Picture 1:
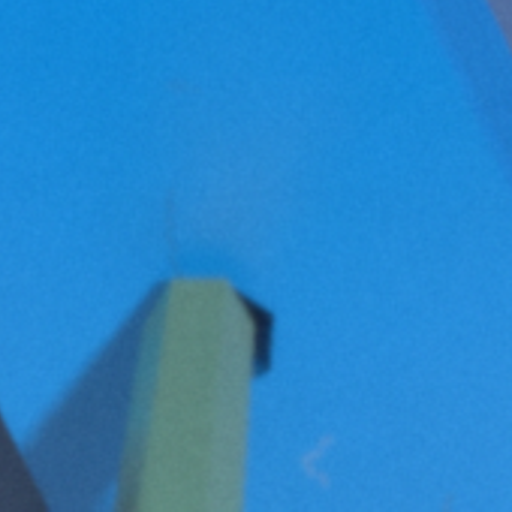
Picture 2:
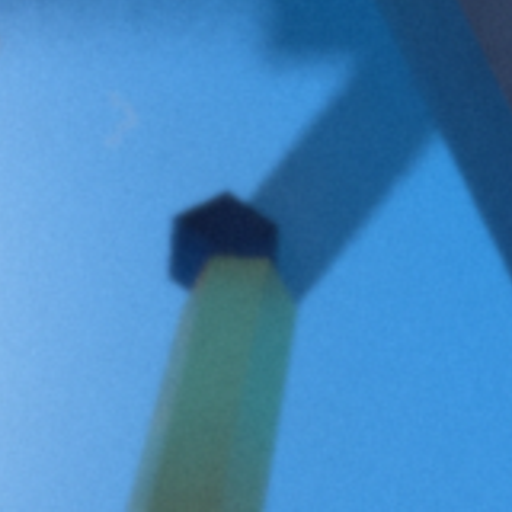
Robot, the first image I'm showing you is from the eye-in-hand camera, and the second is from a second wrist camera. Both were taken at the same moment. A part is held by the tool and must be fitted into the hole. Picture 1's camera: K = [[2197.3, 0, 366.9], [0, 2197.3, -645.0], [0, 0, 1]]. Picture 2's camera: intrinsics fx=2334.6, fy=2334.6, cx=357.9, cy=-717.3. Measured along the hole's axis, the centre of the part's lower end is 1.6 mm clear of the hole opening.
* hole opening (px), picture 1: (221, 339)
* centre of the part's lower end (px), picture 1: (199, 322)
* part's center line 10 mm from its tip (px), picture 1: (186, 438)
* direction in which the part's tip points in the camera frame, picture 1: [-0.02, -0.02, 1.00]
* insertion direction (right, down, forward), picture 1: [0.01, -0.04, 1.00]
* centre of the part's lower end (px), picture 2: (240, 304)
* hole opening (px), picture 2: (223, 251)
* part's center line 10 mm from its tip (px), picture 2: (212, 431)
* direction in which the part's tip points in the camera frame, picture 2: [0.06, -0.04, 1.00]
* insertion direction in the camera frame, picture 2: [0.02, -0.02, 1.00]
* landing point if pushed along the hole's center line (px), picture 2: (243, 288)
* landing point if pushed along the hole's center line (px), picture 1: (202, 305)

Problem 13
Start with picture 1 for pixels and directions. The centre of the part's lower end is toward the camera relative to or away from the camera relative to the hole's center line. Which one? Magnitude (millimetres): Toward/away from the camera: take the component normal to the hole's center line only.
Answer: toward, 1.4 mm

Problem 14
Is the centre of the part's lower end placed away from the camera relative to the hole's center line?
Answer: no

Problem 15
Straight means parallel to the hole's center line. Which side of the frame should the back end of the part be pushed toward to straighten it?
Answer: Left

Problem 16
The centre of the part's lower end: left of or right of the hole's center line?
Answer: left

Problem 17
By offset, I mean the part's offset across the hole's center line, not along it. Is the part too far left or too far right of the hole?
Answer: left

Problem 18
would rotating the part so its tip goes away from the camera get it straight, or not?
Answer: no

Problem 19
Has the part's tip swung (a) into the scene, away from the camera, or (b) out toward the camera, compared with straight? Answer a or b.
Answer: a

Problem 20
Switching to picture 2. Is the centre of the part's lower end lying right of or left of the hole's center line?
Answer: right

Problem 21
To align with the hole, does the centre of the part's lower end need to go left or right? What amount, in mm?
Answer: left, 1.1 mm

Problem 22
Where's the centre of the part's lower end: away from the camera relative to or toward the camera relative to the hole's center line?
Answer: away

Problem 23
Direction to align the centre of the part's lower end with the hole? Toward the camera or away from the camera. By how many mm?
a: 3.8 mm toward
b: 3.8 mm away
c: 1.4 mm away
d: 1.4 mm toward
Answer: d
